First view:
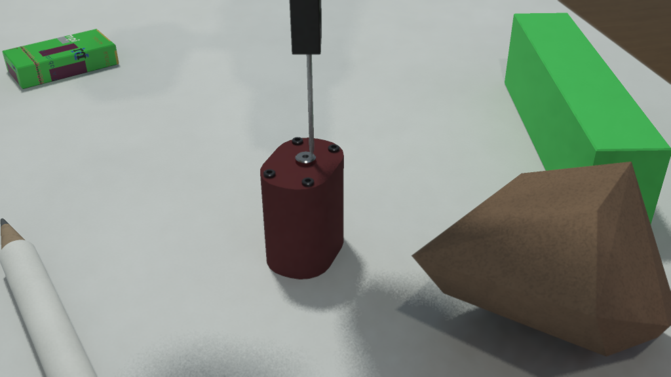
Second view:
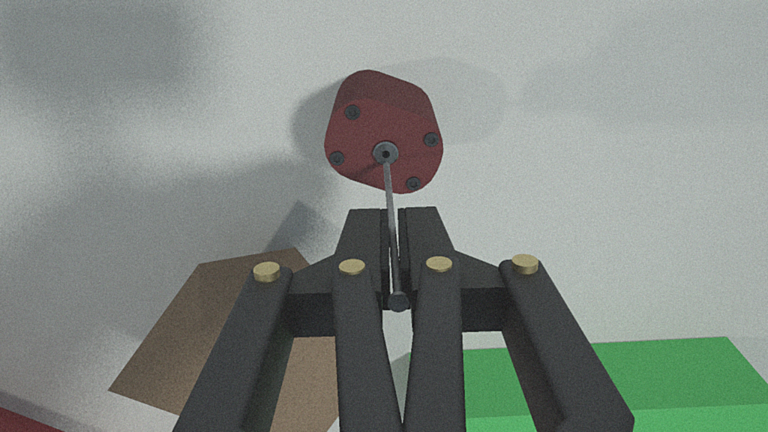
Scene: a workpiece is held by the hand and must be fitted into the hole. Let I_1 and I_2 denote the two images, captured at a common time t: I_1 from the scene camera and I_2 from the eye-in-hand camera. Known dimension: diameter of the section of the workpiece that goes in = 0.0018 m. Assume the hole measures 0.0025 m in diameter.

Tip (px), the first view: (311, 155)
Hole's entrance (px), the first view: (305, 156)
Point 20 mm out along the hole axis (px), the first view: (304, 107)
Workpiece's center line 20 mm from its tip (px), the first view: (310, 106)
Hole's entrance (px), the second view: (385, 154)
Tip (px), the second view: (386, 162)
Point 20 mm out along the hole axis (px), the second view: (386, 179)
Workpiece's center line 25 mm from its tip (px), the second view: (389, 195)
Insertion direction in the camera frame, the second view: [-0.01, -0.44, 0.90]
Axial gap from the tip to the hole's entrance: 0.2 mm
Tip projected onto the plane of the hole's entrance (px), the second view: (386, 161)
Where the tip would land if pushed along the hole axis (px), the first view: (311, 156)
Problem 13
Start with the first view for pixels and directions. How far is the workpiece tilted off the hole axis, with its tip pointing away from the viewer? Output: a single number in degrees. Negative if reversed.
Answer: -1
